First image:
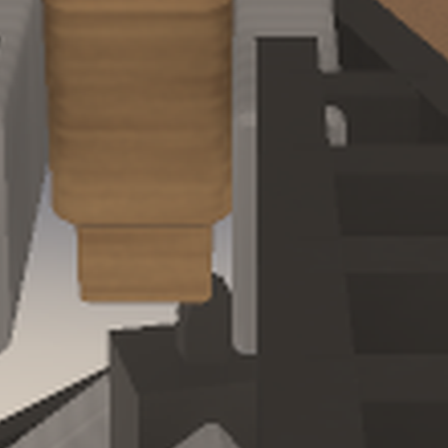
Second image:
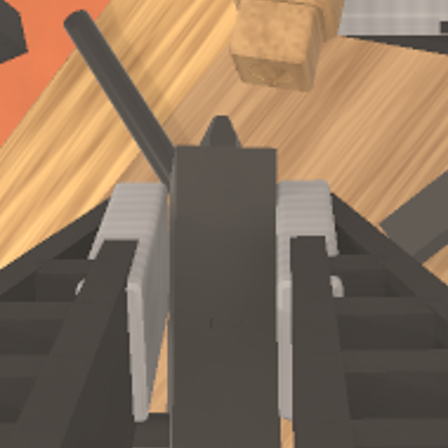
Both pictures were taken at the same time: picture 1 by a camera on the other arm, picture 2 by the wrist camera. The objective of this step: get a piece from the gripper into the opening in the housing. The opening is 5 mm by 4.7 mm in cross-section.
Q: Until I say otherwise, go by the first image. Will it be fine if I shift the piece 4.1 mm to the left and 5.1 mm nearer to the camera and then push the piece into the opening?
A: No. Swing the piece's back end 13° further from the camera, pivoting on its tip. Turn it 15° anticlockwise, as seen from its back end. Then make that move, and guide it straight in.
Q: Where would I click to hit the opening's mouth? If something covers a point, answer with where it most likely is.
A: (147, 268)
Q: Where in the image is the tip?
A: (207, 277)
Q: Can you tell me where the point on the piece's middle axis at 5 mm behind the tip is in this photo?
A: (208, 343)
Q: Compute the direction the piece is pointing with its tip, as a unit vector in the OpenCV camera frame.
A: [-0.01, -0.97, -0.24]
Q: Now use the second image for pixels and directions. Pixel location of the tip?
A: (221, 117)
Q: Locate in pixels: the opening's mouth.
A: (270, 73)
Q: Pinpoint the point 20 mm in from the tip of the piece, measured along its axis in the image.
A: (221, 292)
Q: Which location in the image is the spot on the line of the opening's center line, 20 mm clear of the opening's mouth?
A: (230, 247)
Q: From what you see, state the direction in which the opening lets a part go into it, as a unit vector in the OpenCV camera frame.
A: [0.21, -0.93, 0.30]
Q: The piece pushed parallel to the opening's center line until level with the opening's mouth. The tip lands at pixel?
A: (230, 80)
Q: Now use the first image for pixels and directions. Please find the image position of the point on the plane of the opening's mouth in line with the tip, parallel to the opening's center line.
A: (207, 223)
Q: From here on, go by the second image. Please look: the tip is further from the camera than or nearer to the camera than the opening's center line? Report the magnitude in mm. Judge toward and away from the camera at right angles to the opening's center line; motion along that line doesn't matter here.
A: further, 5.0 mm
